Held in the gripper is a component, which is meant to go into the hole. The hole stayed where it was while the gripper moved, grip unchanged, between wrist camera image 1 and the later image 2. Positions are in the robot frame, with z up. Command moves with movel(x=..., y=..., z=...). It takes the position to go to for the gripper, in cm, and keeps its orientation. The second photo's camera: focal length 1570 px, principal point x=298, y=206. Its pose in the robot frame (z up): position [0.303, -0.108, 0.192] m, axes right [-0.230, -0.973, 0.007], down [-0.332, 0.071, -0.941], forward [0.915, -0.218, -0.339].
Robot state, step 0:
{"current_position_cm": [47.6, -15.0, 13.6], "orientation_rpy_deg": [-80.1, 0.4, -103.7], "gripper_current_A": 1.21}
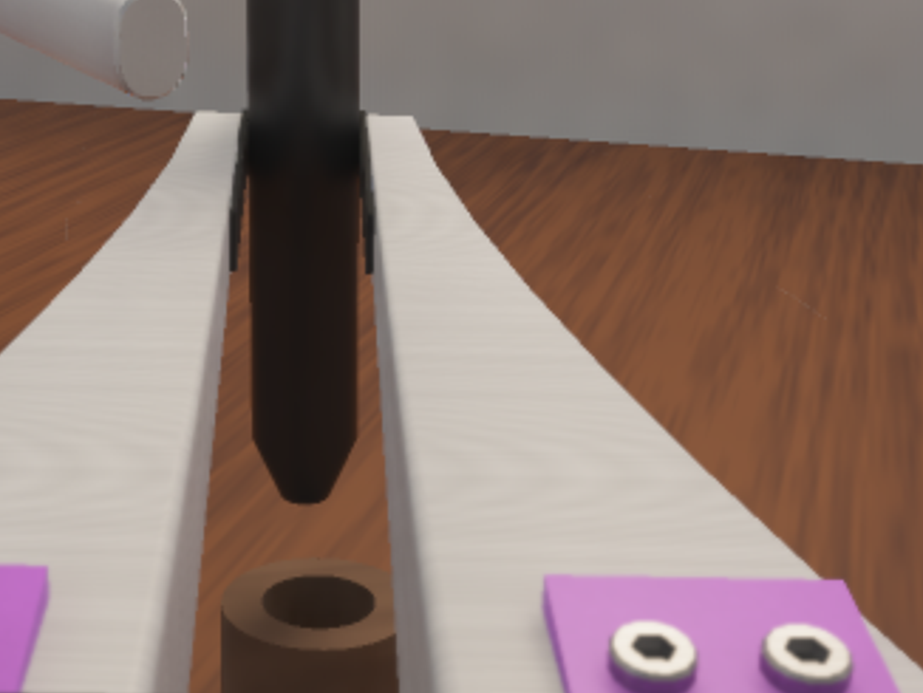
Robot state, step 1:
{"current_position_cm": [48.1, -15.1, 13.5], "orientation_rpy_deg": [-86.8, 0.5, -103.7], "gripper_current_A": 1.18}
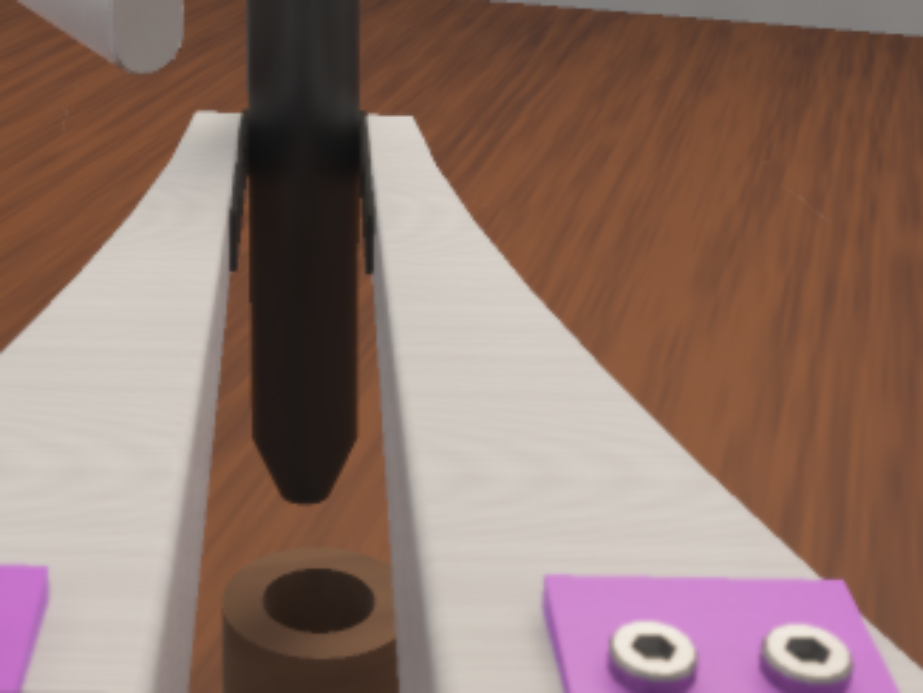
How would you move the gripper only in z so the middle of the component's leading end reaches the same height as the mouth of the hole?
movel(x=48.1, y=-15.1, z=12.3)
